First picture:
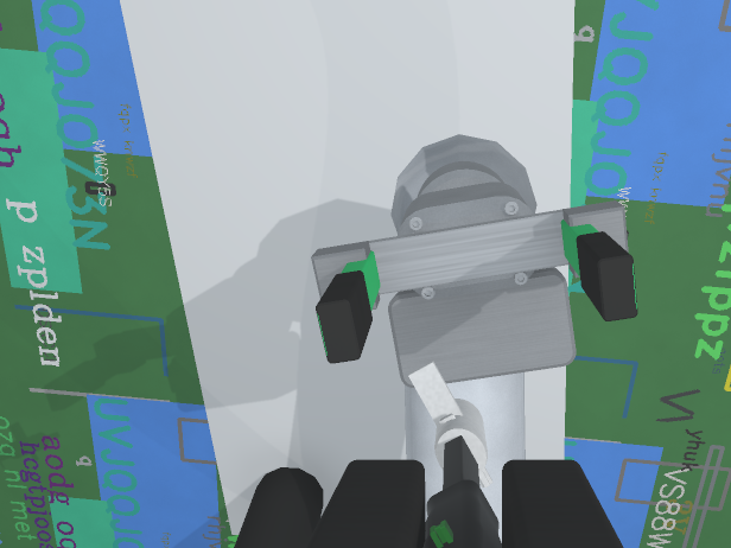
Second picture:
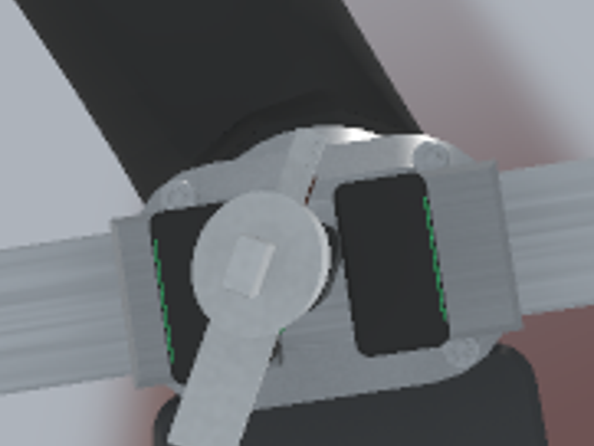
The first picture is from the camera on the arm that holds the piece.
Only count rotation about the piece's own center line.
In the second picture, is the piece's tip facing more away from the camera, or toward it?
Toward
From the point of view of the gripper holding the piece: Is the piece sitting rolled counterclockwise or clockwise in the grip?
Counterclockwise
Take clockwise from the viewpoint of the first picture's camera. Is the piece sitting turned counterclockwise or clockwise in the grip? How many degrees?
28 degrees counterclockwise
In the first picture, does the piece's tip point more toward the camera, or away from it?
Away
